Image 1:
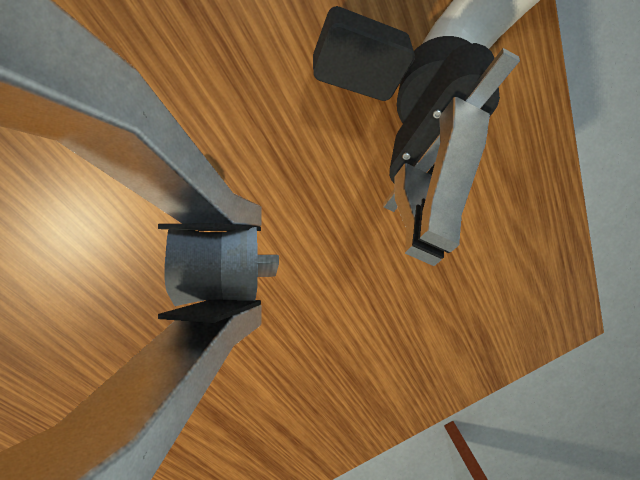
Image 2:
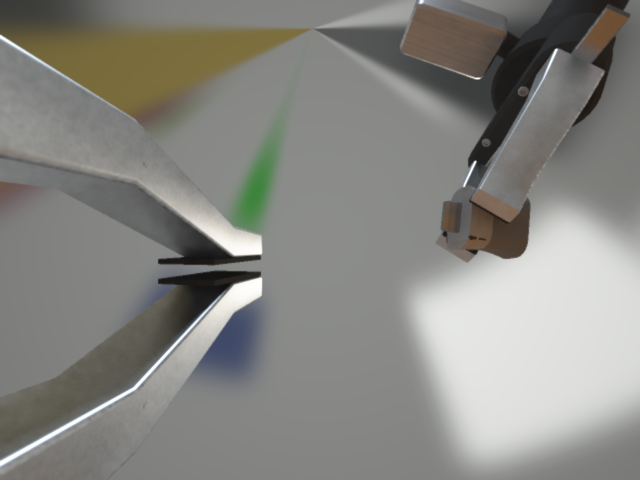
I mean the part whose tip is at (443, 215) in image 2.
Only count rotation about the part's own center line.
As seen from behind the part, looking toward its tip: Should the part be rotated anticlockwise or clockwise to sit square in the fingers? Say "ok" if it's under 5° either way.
clockwise
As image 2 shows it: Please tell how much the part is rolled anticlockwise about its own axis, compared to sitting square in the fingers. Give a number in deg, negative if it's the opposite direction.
-25
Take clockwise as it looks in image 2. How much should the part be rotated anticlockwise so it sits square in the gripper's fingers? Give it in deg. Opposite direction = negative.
25
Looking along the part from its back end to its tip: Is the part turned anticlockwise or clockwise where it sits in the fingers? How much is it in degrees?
anticlockwise, 25°
